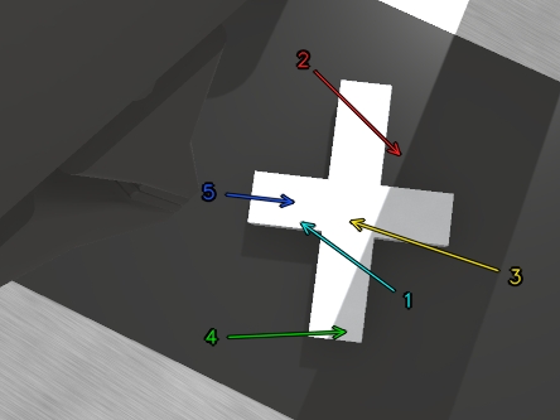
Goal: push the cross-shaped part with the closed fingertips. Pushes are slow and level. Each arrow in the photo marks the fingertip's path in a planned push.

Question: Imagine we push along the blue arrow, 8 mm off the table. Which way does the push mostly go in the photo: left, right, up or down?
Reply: right

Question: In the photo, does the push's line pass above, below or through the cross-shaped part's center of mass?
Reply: Through it

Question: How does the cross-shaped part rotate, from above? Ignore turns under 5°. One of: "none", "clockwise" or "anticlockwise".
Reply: none
